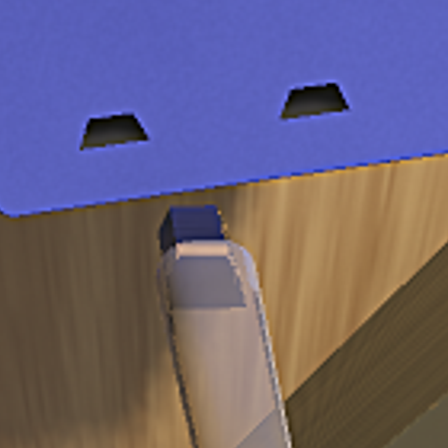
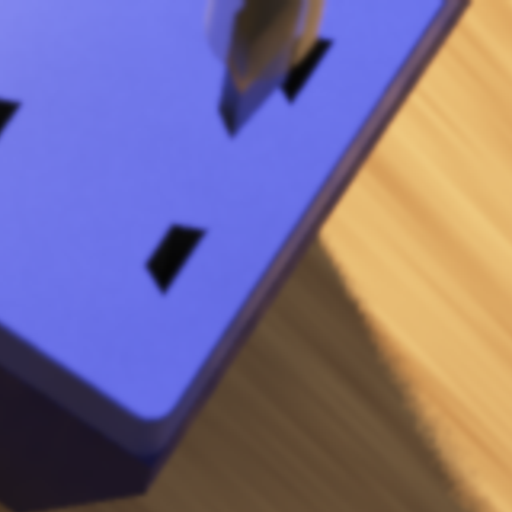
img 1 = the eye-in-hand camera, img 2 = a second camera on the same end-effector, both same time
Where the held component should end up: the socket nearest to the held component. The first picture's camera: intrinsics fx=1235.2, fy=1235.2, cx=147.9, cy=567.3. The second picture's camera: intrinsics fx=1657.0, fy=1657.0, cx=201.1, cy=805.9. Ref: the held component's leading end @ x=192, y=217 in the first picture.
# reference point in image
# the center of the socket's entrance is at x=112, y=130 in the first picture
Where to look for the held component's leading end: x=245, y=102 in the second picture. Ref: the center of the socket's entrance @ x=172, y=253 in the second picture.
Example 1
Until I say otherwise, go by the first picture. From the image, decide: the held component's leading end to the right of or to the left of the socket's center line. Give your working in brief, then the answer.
Tip at x=192, y=217, socket at x=112, y=130
Gap along the axis ≈ 23.4 mm
Pushed straight in, it lands at x=173, y=131
Its miss has a component of 59.9 px right
Scale that way ≈ 8.6 px/mm
Offset = 59.9 / 8.6 = 7.0 mm
=> Right
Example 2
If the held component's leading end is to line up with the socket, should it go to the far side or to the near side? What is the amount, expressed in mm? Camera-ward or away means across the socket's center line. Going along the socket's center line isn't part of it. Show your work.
The first picture: tip at x=192, y=217, socket at x=112, y=130
The second picture: tip at x=245, y=102, socket at x=172, y=253
Let g be the gap along the axis, d the offset away from the first picture's camera, and s the offset to the right in the first picture
s ≈ 7.0 mm
In the first picture it looks 9.2 mm out along the axis: 0.36 g + 0.93 d - 0.06 s = 9.2
In the second picture it looks 13.5 mm out along the axis: 0.33 g - 0.32 d + 0.89 s = 13.5
Solving: g = 23.3 mm, d = 1.3 mm
=> Near side, 1.3 mm
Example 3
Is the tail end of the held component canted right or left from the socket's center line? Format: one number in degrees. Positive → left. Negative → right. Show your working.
Tip at x=192, y=217
30 mm back along its center line: x=224, y=365
If it were straight, that would be at x=225, y=370
The difference has a component of 1.0 px left
At about 12.01 px/mm, that's 1.0 / 12.01 = 0.1 mm
Its tail end leans asin(0.1 / 30) = 0° that way
=> 0
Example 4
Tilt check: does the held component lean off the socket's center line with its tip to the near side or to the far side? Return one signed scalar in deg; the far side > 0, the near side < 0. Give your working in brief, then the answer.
If it were straight, the held component would be seen about 25° from end-on
It's seen about 24° from end-on
Its tail end leans 25 - 24 = 1° to the near side, so its tip points to the far side
=> 1
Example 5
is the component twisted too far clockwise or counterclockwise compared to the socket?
clockwise
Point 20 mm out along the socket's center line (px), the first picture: x=121, y=202
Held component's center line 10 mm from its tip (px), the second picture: x=257, y=47
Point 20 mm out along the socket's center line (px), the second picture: x=187, y=176
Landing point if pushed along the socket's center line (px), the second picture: x=219, y=203
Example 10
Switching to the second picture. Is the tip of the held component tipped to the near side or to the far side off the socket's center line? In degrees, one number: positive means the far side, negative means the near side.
0
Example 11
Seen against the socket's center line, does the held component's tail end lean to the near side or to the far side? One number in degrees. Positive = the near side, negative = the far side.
0
